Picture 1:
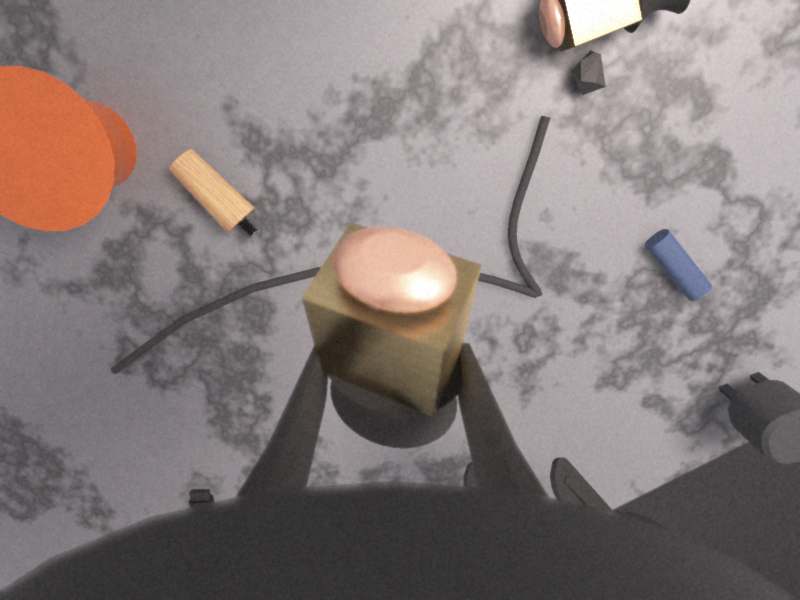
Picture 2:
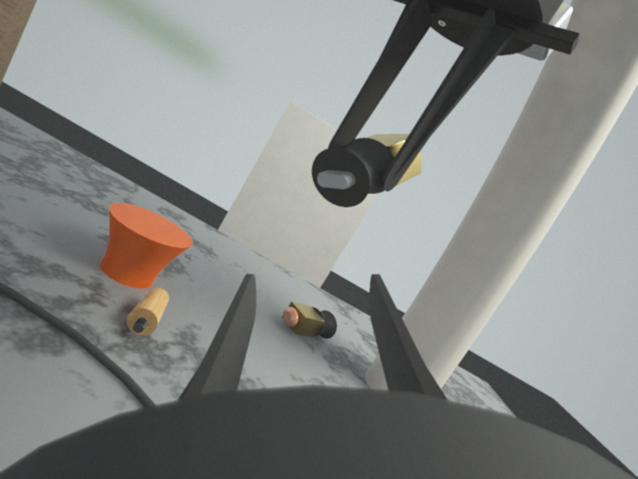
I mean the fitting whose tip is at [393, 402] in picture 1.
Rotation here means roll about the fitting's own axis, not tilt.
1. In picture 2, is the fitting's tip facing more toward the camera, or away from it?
Toward
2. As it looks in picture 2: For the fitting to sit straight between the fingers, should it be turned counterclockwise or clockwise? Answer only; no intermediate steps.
Clockwise
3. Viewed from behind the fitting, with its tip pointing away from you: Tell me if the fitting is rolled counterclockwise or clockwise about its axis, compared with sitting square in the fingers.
Clockwise
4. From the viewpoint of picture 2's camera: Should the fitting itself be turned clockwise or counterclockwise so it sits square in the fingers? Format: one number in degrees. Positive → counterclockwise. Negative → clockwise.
-23.4
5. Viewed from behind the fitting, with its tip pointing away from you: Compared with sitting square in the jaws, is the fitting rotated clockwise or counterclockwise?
Clockwise
